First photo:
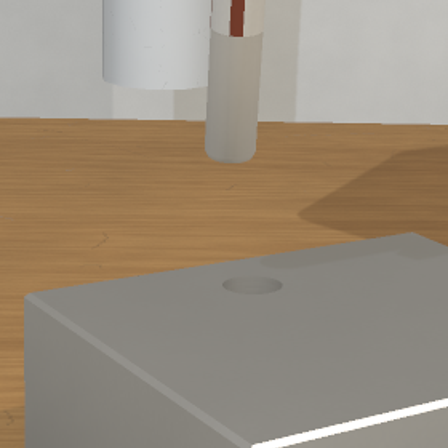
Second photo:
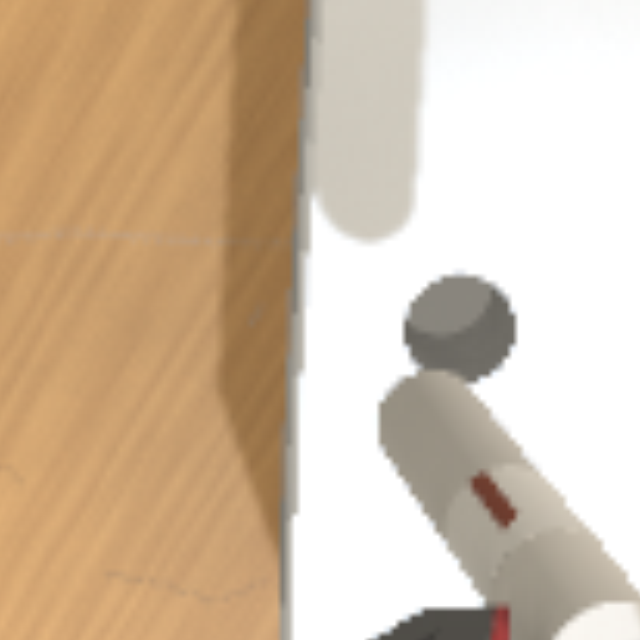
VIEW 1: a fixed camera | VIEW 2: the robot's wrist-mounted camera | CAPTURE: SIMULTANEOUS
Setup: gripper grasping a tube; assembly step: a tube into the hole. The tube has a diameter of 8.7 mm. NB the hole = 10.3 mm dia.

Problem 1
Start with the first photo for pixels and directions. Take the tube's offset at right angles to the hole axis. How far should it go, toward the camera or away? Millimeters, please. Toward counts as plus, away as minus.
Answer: +2.9 mm
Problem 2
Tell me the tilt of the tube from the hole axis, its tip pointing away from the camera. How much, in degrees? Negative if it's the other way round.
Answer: +11
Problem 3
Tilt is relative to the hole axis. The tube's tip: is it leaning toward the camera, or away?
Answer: away
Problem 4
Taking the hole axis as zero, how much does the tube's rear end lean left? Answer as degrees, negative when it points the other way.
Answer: -2
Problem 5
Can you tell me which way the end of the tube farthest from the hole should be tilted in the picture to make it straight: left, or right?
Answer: Left
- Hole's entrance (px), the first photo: [252, 285]
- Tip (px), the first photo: [229, 154]
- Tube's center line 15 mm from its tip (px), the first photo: [234, 71]
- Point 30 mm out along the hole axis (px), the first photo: [256, 113]
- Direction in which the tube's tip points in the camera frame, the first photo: [-0.09, 0.92, 0.38]
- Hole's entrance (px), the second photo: [459, 330]
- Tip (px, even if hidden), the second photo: [424, 417]
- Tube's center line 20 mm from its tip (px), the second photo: [494, 509]
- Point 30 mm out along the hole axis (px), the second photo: [495, 417]
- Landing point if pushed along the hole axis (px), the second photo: [406, 352]
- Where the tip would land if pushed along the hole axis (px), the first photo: [227, 279]
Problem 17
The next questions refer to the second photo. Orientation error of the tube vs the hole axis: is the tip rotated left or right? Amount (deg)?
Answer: 10 deg left
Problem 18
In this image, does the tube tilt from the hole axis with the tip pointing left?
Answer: Yes
